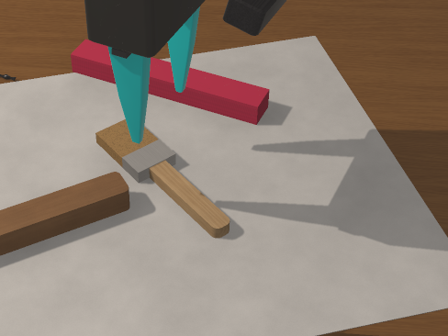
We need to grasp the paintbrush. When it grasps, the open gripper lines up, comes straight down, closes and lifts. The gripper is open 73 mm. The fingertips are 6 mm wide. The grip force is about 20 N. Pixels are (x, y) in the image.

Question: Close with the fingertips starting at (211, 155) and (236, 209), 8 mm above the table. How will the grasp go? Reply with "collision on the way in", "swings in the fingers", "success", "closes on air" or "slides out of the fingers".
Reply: closes on air
